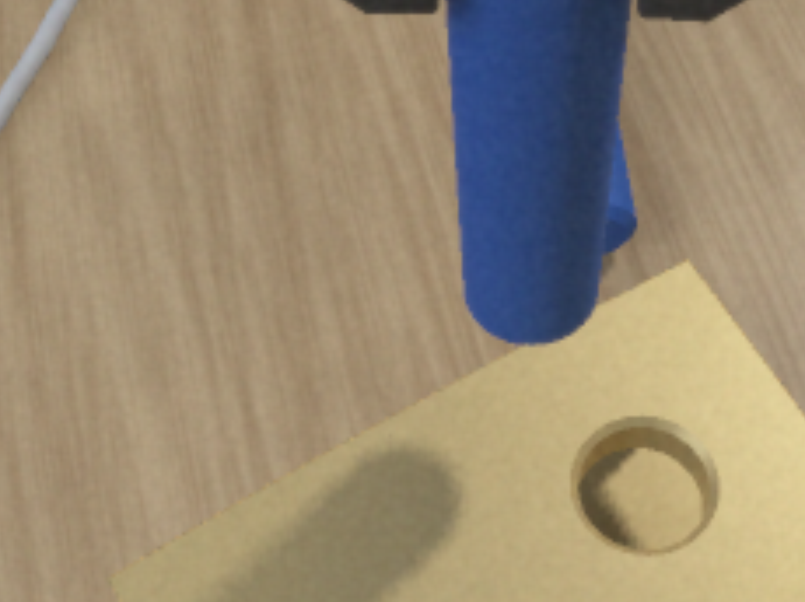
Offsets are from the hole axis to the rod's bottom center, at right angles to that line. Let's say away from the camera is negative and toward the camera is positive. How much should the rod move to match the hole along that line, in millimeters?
+11.0 mm

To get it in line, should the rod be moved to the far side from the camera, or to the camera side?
To the camera side, 11.0 mm.

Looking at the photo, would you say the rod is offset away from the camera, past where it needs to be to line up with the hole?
Yes

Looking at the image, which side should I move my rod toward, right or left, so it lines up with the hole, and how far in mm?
Right, 14.7 mm

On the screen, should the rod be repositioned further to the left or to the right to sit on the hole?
It should be repositioned further to the right.

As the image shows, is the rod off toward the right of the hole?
No
